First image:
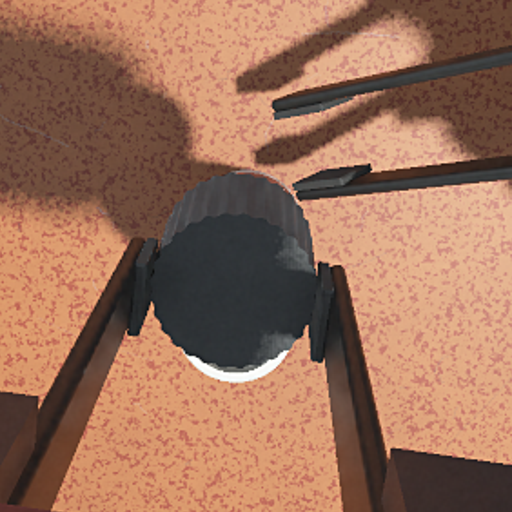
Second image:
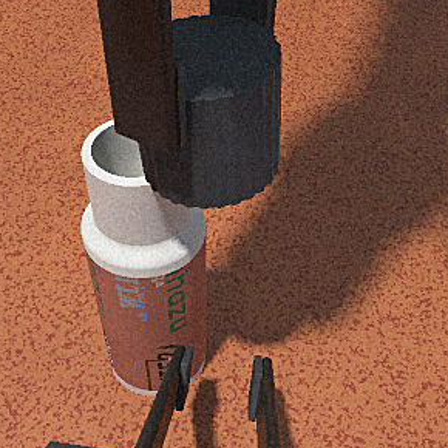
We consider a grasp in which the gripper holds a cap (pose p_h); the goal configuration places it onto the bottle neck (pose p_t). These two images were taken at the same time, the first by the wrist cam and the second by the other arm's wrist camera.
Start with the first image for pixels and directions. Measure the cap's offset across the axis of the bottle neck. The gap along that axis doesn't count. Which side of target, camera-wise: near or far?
Near.
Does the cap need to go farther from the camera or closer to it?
Farther from the camera, by 19.4 mm.
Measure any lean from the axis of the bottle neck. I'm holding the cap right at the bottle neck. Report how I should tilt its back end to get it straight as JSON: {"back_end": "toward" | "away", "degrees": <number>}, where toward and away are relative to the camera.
{"back_end": "toward", "degrees": 4}
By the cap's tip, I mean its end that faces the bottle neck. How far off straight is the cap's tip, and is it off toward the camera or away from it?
4°, toward the camera
